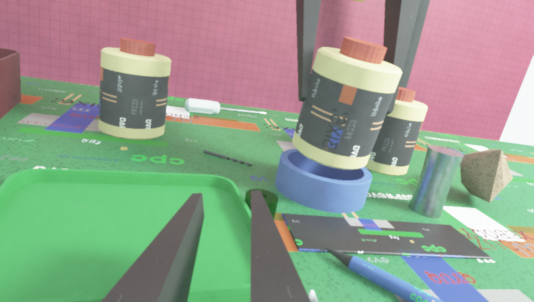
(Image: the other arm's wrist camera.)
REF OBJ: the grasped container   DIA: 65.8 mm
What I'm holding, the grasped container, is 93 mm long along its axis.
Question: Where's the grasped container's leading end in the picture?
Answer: (328, 151)
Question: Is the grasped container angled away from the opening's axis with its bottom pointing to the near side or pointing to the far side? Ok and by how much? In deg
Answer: 5.6° to the far side
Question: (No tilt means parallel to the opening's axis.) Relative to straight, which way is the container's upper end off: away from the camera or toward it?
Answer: Its upper end is off toward the camera.
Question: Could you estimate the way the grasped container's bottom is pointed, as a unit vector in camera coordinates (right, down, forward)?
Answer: [-0.23, 0.89, 0.40]
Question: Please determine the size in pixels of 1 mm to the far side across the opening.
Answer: 0.4
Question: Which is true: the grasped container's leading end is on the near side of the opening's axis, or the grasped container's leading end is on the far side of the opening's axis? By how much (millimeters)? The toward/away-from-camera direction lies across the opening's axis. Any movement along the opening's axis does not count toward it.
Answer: Can't tell exactly from this view: probably between 7.0 mm to the near side and 5.0 mm to the far side. A closer look or another angle would help.
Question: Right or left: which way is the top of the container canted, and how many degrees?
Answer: Right, 4.1 degrees
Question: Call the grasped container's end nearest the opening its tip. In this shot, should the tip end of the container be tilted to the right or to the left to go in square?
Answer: It should be tilted to the right.
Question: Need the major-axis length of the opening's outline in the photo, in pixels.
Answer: 78
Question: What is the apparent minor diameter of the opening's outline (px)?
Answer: 24
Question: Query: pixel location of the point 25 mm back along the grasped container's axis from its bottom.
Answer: (337, 124)
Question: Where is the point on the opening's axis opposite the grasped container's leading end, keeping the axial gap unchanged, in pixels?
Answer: (328, 151)
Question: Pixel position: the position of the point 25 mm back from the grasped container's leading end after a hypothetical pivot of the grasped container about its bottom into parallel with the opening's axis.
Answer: (335, 123)
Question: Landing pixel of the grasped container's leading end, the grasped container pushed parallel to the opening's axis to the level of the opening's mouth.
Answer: (325, 164)
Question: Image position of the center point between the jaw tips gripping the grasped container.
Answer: (345, 107)
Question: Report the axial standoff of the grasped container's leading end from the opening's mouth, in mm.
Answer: 12.0
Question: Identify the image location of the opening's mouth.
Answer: (325, 164)
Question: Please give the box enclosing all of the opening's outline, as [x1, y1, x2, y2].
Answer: [287, 150, 364, 180]
